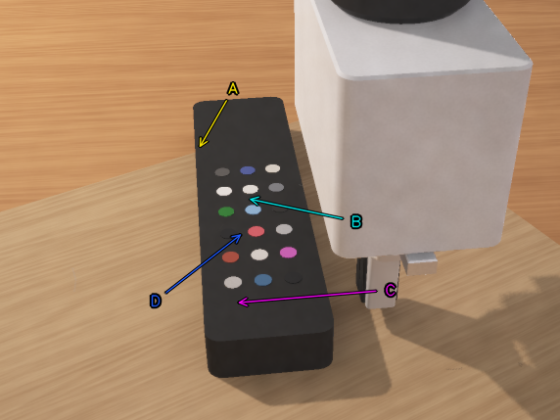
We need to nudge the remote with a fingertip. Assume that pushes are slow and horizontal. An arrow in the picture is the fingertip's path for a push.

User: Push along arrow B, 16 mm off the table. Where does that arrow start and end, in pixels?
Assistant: From (342, 218) to (250, 199)

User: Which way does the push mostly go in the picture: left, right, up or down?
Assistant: left

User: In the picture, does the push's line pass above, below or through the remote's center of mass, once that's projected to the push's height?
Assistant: Through it

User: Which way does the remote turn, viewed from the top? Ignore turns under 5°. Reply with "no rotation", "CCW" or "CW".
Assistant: no rotation
